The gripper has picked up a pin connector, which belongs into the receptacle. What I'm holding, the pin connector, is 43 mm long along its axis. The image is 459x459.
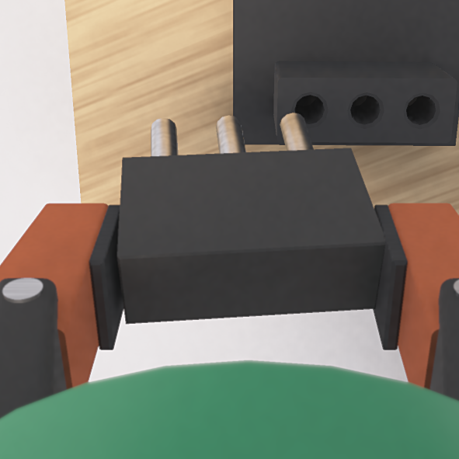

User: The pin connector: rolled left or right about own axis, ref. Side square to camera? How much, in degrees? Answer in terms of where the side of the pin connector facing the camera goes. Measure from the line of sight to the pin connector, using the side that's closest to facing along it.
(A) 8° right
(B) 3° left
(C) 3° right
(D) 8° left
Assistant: A
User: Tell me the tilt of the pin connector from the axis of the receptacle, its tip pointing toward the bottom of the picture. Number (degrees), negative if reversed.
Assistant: -17
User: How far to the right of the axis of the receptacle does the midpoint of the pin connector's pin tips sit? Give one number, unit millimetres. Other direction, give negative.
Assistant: -28.8
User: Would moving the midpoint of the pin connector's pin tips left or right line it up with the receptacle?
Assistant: Right
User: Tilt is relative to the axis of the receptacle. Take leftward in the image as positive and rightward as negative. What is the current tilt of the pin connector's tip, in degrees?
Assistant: 6°
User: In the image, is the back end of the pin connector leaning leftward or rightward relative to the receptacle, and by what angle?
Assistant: Rightward, 6°
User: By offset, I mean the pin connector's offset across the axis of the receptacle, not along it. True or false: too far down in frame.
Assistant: False
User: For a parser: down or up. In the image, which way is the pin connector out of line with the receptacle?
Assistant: up
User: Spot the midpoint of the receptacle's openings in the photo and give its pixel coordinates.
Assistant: x=365, y=110
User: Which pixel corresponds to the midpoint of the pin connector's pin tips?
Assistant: x=228, y=126
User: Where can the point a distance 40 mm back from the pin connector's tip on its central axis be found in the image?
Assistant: x=250, y=269
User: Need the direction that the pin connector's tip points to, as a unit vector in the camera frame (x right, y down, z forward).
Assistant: [-0.10, -0.63, 0.77]
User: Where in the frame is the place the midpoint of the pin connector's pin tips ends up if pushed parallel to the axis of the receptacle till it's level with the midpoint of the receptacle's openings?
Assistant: x=231, y=100
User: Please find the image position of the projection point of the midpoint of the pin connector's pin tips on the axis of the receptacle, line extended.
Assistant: x=383, y=137
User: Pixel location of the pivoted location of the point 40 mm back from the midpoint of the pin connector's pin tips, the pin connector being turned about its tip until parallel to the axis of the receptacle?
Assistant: x=222, y=197
